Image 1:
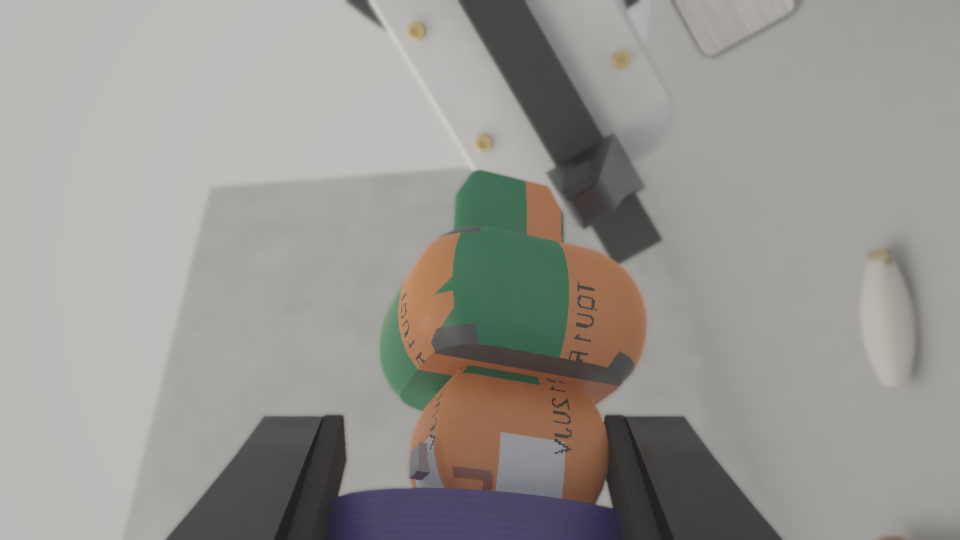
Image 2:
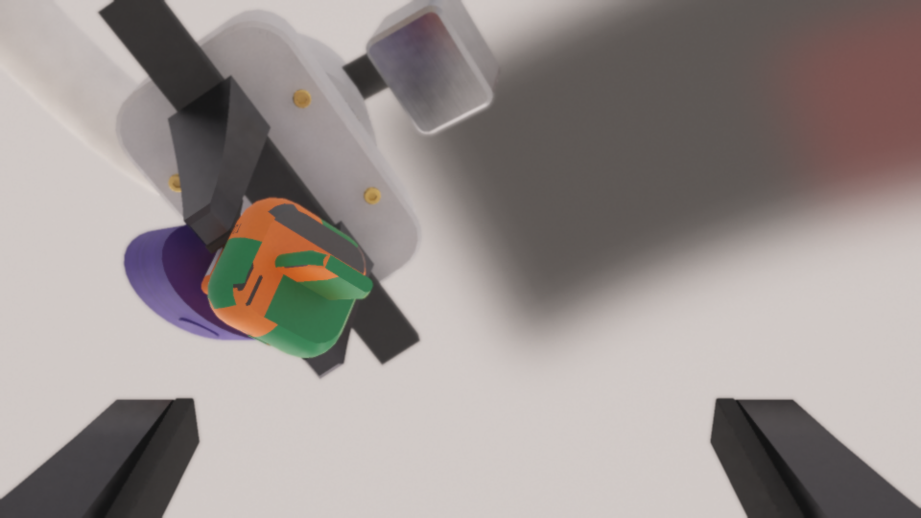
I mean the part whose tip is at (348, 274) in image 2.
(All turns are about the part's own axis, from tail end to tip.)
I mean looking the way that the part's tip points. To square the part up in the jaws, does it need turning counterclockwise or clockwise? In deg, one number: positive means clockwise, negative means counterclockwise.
-19.9
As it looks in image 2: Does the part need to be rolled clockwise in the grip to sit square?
Yes
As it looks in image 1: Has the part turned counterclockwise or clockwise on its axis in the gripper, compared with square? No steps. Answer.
Clockwise
